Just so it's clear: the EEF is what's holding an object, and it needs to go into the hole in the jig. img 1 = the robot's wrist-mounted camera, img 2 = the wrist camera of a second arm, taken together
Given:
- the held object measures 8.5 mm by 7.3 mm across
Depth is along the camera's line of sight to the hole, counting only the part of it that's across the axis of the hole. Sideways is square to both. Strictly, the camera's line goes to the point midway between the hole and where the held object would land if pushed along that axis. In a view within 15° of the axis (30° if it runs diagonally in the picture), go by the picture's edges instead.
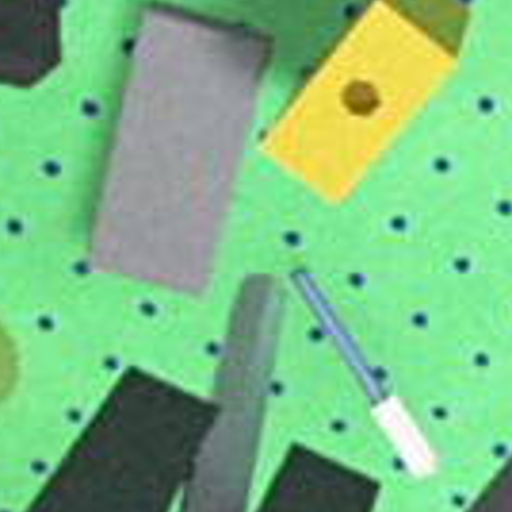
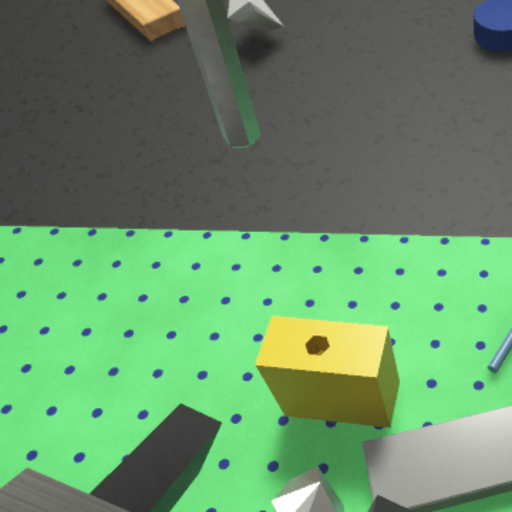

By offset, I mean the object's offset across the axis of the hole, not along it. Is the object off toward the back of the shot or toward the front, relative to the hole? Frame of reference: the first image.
Toward the back
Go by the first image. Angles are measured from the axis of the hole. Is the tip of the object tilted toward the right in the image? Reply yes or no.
no
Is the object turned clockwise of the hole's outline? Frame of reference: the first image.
No.
